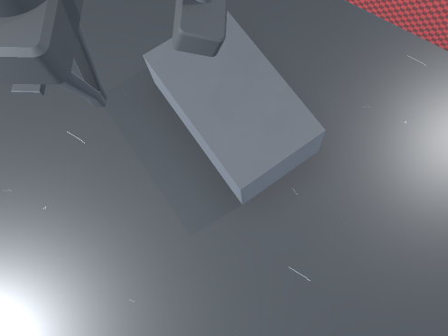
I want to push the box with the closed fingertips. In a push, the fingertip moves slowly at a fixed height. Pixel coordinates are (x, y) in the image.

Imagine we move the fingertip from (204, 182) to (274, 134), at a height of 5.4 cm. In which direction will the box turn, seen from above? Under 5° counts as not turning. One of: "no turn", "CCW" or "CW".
CCW
